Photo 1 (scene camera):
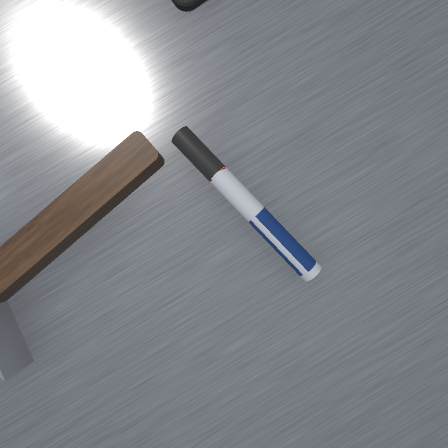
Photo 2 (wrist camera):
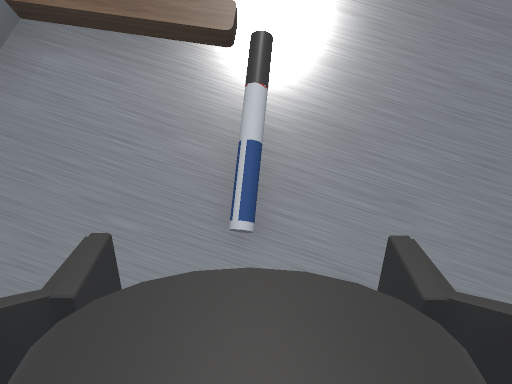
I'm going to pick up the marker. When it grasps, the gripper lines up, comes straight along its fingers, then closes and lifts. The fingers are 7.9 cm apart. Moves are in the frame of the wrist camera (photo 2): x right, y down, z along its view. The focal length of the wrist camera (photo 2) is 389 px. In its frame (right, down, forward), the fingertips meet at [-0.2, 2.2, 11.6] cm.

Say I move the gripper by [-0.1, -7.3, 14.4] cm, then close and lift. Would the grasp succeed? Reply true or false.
true
